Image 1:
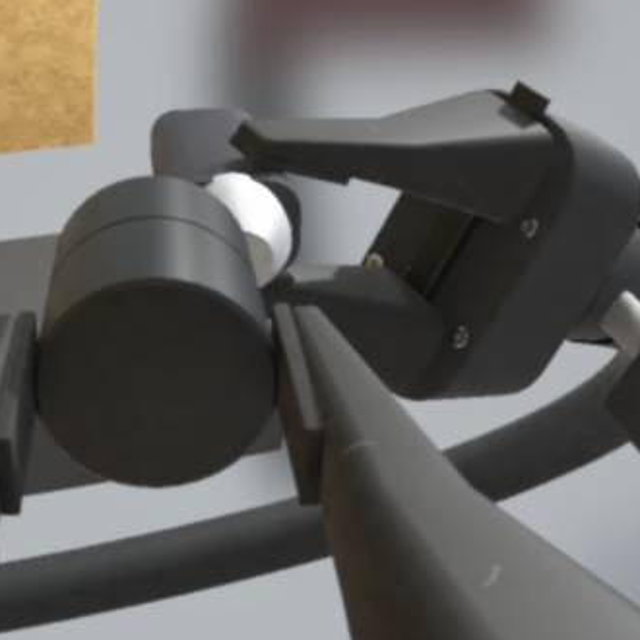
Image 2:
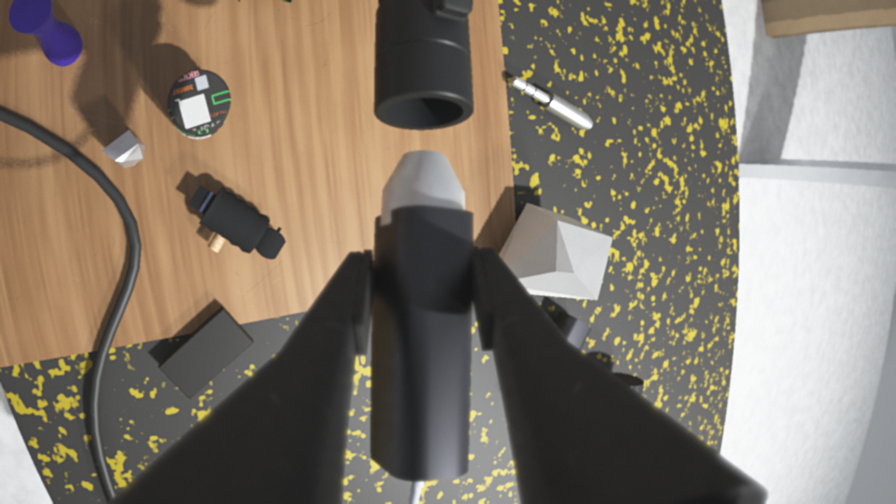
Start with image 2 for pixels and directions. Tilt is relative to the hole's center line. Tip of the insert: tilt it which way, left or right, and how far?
3° to the left
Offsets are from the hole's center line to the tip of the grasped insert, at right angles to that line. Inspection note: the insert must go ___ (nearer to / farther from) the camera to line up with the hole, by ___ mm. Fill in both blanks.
Farther from, 17.1 mm
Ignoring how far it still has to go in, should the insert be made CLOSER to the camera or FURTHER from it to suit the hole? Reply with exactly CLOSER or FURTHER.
FURTHER
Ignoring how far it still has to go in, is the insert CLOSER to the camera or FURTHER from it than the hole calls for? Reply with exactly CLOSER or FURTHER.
CLOSER
